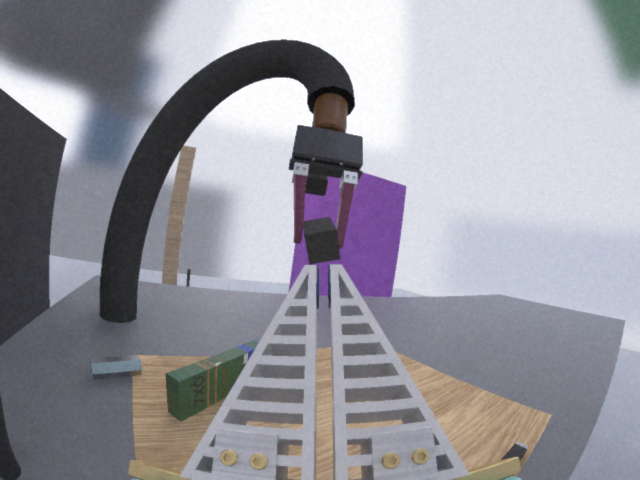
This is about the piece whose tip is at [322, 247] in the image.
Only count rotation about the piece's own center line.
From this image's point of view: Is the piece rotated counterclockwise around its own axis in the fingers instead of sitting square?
Yes
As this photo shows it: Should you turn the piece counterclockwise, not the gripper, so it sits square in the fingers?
No
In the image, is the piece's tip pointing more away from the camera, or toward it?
Toward
